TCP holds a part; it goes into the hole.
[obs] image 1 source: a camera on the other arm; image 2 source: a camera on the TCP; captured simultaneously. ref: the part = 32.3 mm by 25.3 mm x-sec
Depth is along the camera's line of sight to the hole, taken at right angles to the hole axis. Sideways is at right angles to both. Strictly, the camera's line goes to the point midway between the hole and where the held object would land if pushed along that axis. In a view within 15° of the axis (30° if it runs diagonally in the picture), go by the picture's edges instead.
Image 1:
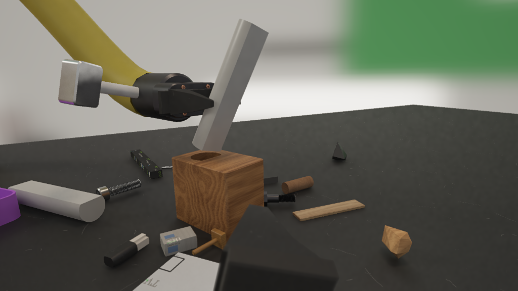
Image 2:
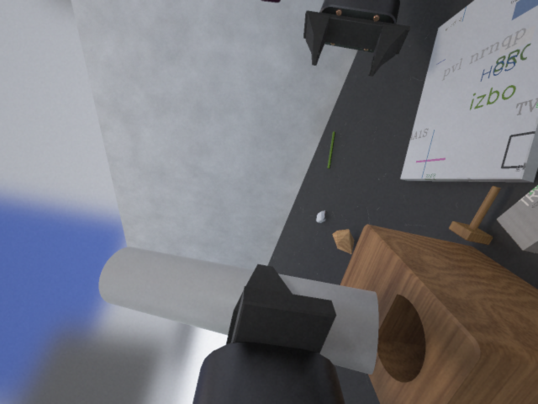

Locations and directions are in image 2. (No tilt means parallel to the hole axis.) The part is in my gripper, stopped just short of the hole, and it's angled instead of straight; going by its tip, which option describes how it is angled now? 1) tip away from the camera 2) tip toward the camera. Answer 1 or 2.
2

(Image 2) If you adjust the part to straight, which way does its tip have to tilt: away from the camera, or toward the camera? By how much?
Away from the camera, 24 degrees

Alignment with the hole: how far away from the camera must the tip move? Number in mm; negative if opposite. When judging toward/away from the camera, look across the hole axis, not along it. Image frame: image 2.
-1.0

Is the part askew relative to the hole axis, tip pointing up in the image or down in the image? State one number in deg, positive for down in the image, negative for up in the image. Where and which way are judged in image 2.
4

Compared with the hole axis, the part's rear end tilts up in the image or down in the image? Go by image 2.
Up

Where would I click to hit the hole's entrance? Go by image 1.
(206,156)

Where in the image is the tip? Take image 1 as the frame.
(206,146)

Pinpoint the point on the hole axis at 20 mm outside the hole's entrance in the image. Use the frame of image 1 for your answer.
(205,138)

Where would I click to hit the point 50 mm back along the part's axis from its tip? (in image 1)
(223,104)

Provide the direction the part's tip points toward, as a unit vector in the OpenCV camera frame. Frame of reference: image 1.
[-0.39, 0.88, 0.25]

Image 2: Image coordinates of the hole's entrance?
(396,334)

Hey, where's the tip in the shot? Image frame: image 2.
(372,330)

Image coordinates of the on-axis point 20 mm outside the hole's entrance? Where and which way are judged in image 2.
(352,328)

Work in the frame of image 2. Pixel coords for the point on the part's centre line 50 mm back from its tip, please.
(262,305)

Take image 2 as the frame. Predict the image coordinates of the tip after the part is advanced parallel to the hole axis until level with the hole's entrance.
(394,334)

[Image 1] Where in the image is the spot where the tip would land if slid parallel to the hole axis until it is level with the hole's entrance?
(207,156)

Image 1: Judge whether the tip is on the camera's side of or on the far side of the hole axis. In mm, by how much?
Camera's side, 0.3 mm

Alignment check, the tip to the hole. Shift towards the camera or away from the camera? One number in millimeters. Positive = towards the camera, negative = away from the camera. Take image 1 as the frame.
-0.3

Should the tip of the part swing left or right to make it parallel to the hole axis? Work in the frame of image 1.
Right

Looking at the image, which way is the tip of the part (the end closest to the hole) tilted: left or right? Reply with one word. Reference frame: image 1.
left
